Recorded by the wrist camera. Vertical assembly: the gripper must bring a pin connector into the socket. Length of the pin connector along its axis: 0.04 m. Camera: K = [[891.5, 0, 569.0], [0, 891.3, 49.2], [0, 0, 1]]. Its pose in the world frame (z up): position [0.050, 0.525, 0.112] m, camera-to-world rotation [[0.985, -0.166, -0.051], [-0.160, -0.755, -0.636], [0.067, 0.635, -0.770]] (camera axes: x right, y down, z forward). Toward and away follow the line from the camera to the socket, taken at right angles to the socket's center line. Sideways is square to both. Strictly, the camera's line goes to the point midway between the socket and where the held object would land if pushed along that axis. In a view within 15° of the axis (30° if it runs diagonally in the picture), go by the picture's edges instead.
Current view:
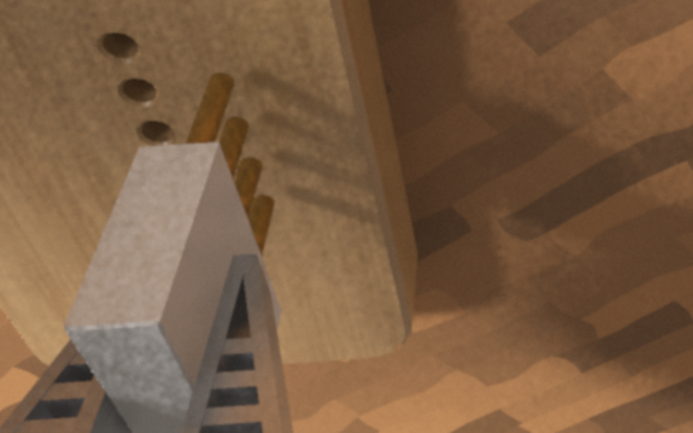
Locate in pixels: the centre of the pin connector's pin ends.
(244, 145)
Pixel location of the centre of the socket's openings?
(147, 113)
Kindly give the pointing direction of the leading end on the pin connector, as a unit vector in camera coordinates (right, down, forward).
[-0.07, -0.63, 0.77]
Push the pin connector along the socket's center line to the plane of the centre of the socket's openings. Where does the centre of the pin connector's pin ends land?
(249, 126)
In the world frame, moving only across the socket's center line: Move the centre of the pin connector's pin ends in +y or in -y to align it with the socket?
+y
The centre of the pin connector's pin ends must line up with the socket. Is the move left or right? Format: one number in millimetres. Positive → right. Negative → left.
-13.4
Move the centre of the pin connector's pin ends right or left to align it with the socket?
Left
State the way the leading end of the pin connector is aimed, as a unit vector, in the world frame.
[0.00, 0.00, -1.00]
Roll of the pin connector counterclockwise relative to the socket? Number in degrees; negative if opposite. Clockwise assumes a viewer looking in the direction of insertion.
0
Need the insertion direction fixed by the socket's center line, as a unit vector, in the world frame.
[0.00, 0.00, -1.00]
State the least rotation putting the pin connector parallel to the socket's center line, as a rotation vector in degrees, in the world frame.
[0, 0, 0]
